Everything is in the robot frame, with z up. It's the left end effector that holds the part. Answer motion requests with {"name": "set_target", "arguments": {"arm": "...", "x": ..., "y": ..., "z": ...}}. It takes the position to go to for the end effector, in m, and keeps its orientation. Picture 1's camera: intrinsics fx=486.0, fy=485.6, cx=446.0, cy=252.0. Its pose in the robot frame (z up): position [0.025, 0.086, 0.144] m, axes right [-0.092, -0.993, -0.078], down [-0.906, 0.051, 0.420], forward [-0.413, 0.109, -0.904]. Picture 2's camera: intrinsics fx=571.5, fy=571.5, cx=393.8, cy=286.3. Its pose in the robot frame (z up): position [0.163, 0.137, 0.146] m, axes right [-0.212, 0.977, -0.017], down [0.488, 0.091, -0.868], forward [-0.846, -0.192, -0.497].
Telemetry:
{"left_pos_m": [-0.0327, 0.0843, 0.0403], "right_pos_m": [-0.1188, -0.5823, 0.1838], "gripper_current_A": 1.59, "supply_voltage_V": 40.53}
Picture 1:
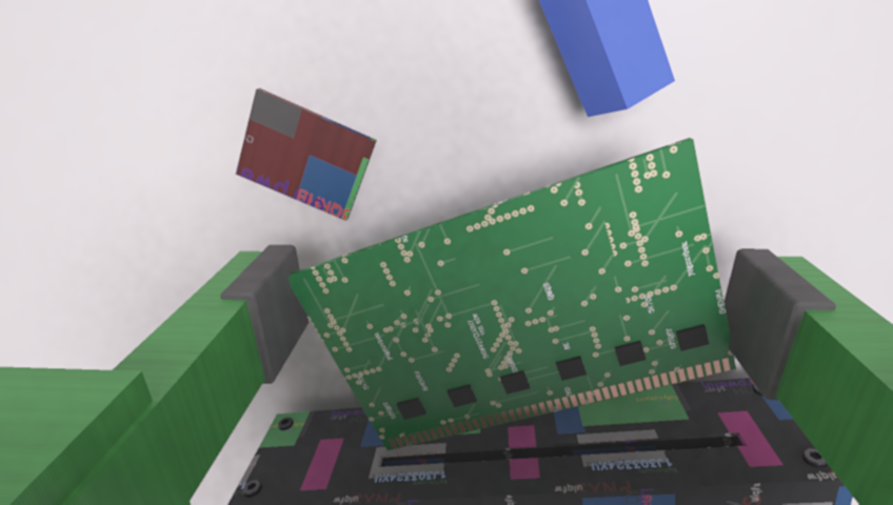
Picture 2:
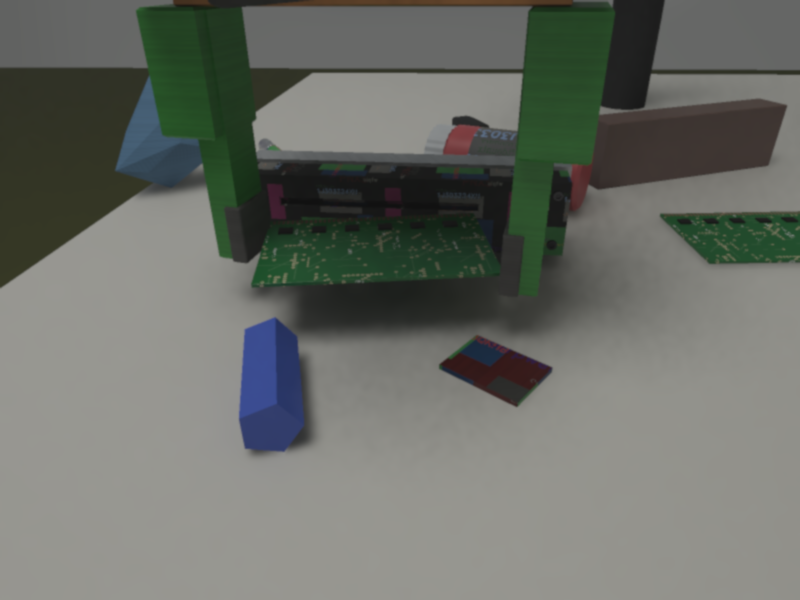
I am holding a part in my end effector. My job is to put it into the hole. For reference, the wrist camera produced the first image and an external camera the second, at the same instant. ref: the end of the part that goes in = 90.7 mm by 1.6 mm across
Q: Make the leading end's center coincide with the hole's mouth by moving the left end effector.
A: {"name": "set_target", "arguments": {"arm": "left", "x": -0.0437, "y": 0.0835, "z": 0.0427}}

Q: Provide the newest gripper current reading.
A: 1.59 A
